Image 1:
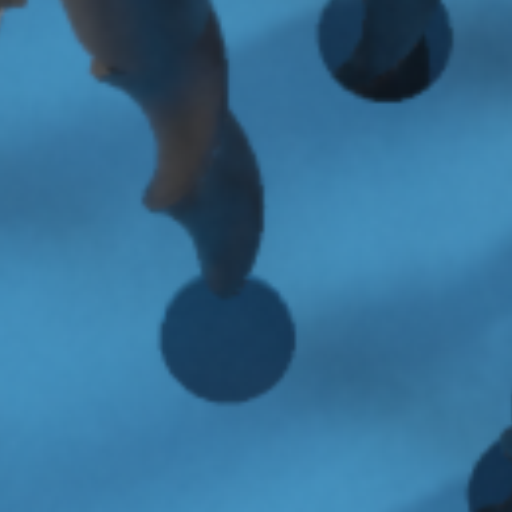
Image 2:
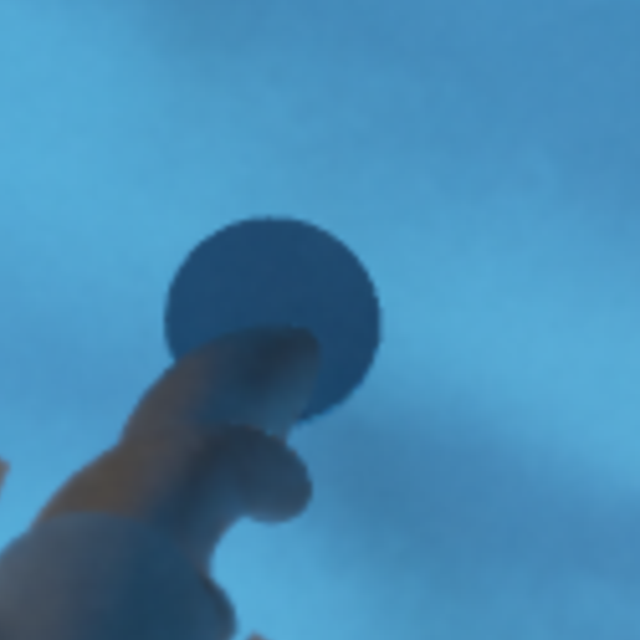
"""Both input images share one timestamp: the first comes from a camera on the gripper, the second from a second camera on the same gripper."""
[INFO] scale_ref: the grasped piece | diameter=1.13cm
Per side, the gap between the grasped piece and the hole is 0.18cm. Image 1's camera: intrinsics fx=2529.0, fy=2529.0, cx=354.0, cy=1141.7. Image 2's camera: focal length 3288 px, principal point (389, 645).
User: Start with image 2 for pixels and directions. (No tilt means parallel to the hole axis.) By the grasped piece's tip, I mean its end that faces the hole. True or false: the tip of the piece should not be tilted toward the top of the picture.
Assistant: False
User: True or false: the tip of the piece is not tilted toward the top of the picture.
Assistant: True
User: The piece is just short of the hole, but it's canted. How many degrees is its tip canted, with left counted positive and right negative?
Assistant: -6°
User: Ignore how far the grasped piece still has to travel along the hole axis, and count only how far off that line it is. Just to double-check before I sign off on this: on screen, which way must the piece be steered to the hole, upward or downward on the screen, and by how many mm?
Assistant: Downward, 0.6 mm
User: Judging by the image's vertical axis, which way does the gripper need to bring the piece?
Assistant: Down
